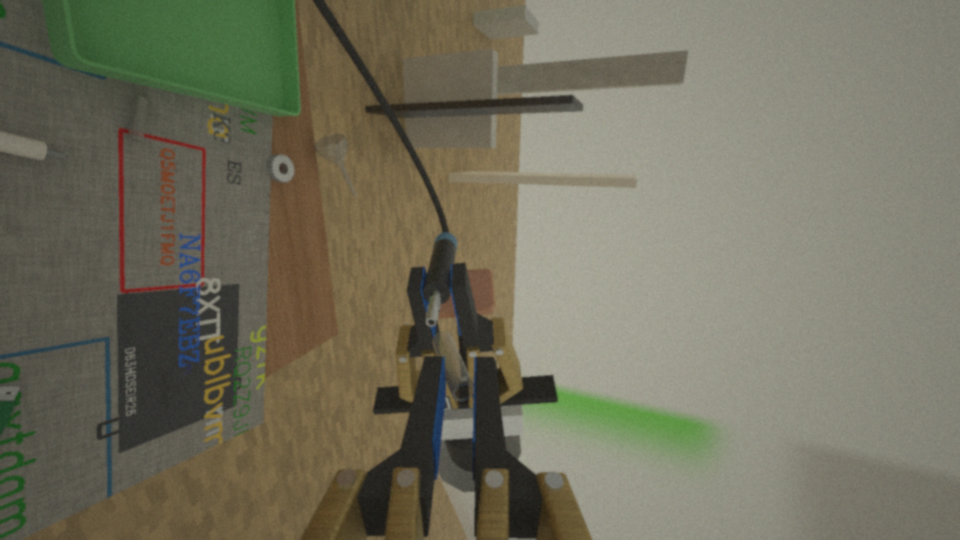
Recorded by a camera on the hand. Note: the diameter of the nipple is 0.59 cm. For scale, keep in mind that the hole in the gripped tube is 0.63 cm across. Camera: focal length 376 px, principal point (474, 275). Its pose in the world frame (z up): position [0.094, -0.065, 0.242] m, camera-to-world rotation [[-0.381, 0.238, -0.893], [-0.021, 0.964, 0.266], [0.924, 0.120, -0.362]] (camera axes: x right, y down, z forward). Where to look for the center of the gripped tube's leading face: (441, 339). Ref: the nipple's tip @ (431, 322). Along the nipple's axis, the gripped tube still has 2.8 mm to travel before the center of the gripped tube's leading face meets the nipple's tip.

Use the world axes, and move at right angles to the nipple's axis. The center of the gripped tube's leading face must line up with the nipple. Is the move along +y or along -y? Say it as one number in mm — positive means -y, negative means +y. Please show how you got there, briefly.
Move right ≈ -5.8 mm, along [-0.40, 0.15, 0.90]
Move farther from the camera ≈ -6.2 mm, along [-0.16, 0.96, -0.23]
y: -5.8 × 0.15 + -6.2 × 0.96 = -6.8 mm
=> 6.8
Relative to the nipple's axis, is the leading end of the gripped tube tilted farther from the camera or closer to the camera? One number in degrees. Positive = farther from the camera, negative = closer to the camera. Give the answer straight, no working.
6
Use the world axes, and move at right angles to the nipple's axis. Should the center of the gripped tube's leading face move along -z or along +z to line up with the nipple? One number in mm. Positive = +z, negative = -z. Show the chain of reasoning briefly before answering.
Move right ≈ -5.8 mm, along [-0.40, 0.15, 0.90]
Move farther from the camera ≈ -6.2 mm, along [-0.16, 0.96, -0.23]
z: -5.8 × 0.9 + -6.2 × -0.23 = -3.8 mm
=> -3.8
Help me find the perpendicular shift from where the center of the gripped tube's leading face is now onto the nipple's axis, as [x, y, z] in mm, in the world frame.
[3.3, -6.8, -3.8]
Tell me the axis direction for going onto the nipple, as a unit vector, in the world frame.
[-0.90, -0.24, -0.36]
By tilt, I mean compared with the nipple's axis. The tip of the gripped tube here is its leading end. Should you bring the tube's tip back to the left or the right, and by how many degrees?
The right, 18°
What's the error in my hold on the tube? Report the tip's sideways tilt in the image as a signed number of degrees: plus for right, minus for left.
-18°
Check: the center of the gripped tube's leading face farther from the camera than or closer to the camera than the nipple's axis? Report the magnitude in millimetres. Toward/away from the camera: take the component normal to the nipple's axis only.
farther, 6.2 mm
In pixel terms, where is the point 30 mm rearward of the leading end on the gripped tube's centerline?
(461, 385)
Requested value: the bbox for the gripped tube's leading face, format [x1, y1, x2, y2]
[432, 331, 451, 347]
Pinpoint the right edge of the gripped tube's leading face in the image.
(451, 339)
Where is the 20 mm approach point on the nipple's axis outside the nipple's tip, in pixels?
(425, 353)
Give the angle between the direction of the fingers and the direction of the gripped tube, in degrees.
19°
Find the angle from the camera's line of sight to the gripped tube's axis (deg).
38°
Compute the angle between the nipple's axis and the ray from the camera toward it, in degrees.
37°
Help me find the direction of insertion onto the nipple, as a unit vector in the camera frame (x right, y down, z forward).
[0.01, -0.48, 0.87]
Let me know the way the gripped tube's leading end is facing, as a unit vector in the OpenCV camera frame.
[-0.31, -0.42, 0.85]
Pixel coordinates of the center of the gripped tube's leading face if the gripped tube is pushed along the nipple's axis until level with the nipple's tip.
(442, 335)
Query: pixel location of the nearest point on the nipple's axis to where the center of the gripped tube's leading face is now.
(430, 326)
